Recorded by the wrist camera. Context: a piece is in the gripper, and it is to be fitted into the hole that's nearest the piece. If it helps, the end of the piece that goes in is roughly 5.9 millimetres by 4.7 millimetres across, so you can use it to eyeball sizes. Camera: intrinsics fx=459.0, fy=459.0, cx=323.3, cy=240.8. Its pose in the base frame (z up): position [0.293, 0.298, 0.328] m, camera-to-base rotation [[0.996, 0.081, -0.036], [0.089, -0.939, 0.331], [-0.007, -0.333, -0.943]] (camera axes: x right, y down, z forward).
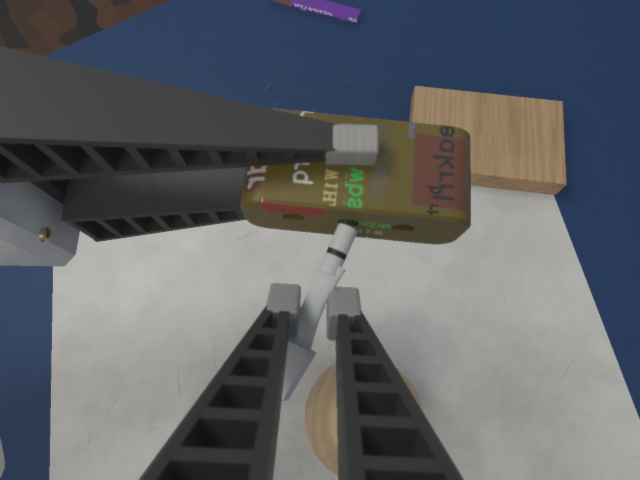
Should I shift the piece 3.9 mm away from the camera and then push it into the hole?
No. Swing the piece's rear end 19 deg right and 8 deg toward the camera, pivoting on its leading end. Turn it 19 deg clockwise, as seen from its rear end. Then make that move, and slide it straight in.
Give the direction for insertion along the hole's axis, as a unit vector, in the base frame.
[0.00, 1.00, 0.05]
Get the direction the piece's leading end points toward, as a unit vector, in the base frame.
[0.33, 0.93, 0.19]
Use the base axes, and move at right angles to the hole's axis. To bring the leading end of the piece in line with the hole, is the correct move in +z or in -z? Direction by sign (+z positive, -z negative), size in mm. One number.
-3.9
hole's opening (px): [348, 222]
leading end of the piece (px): [348, 227]
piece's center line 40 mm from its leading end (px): [290, 356]
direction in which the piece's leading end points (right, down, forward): [0.41, -0.91, 0.12]
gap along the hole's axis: 2.7 mm
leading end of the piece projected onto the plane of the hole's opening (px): [349, 218]
